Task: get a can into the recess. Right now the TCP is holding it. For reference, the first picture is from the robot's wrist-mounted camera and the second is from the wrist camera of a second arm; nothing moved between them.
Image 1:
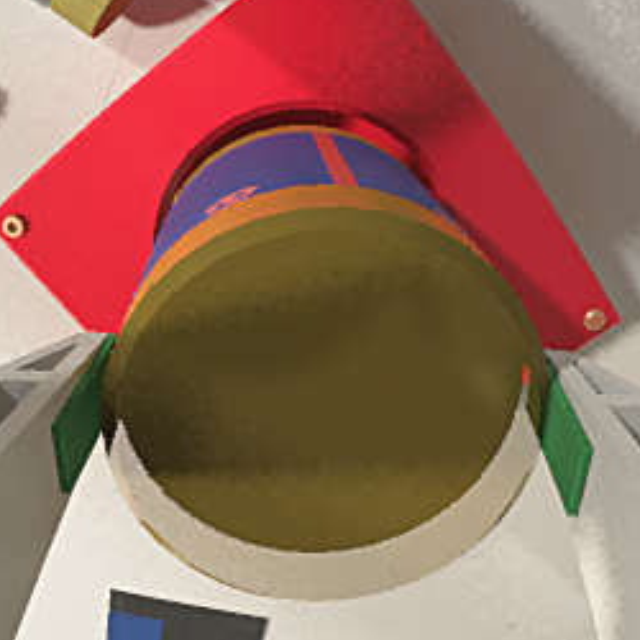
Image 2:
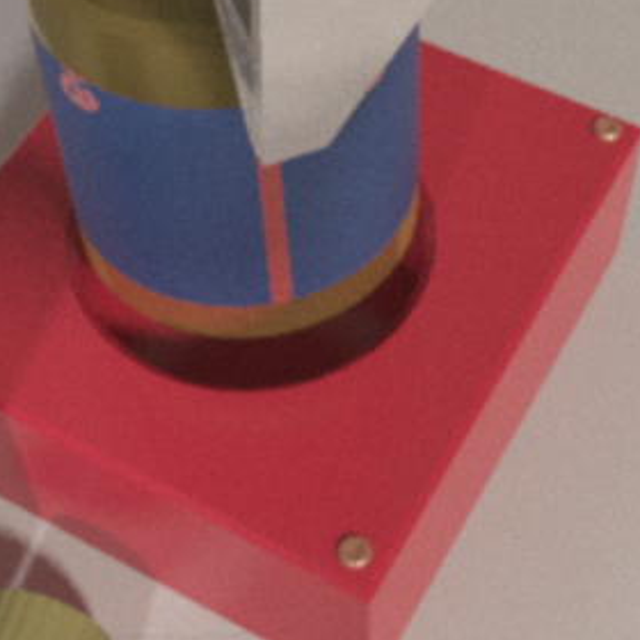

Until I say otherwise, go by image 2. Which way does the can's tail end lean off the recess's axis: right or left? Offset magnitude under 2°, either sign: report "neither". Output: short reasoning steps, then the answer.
Leading end at x=249, y=207
30 mm back along its center line: x=234, y=81
If it were straight, that would be at x=239, y=89
The difference has a component of 3.8 px left
At about 6.52 px/mm, that's 3.8 / 6.52 = 0.6 mm
Its tail end leans asin(0.6 / 30) = 1° that way, so its leading end points right
=> neither

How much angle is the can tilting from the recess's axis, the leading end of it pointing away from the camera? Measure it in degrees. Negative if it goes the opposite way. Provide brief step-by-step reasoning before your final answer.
Leading end at x=249, y=207
30 mm back along its center line: x=234, y=81
If it were straight, that would be at x=239, y=89
The difference has a component of 8.1 px farther from the camera
At about 4.9 px/mm, that's 8.1 / 4.9 = 1.7 mm
Its tail end leans asin(1.7 / 30) = 3° that way, so its leading end points closer to the camera
=> -3

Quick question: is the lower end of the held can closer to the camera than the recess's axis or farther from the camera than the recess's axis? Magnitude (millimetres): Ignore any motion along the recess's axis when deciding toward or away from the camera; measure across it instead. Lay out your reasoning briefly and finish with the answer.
Image 2: leading end at x=249, y=207, recess at x=251, y=231
Image 1: leading end at x=301, y=265, recess at x=306, y=253
Let g be the gap along the axis, d the offset away from image 2's camera, and s the offset to the right in image 2
s ≈ 0.1 mm
In image 2 it looks 4.2 mm out along the axis: 0.59 g + 0.81 d = 4.2
In image 1 it looks -0.9 mm across the axis (right is positive): 0.95 d - 0.3 s = -0.9
Solving: g = 8.4 mm, d = -0.9 mm
=> 0.9 mm closer
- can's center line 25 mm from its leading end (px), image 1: x=309, y=312
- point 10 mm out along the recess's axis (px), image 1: x=306, y=269
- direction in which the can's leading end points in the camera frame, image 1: [0.00, -0.45, 0.89]
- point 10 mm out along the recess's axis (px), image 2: x=247, y=196
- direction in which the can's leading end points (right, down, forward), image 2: [0.04, 0.63, 0.77]
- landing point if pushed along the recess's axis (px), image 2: x=252, y=235
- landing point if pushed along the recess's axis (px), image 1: x=302, y=253
